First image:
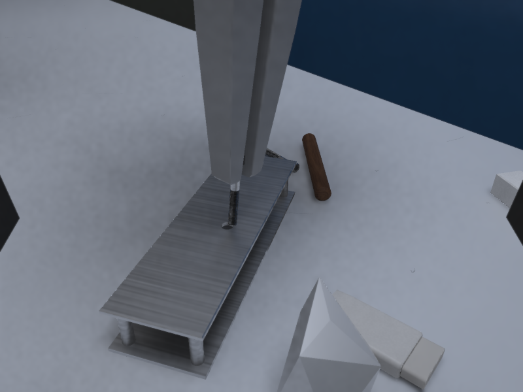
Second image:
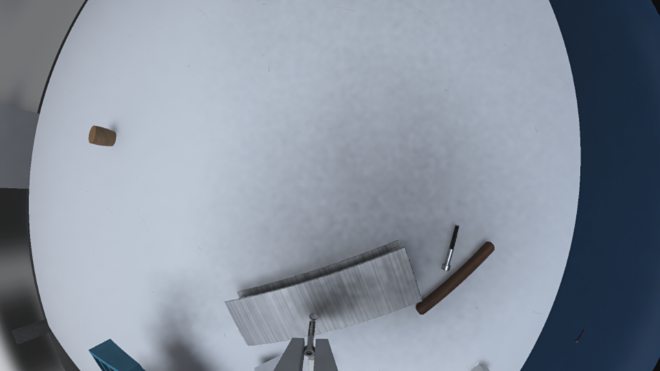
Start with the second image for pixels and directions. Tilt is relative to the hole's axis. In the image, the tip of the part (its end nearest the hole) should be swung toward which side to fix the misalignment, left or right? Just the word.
right

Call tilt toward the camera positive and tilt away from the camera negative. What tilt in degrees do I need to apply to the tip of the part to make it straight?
+2.2°

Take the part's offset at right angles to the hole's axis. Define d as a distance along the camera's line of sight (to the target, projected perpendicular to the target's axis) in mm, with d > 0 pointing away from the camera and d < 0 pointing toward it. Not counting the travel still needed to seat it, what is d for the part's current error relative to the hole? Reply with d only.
3.3
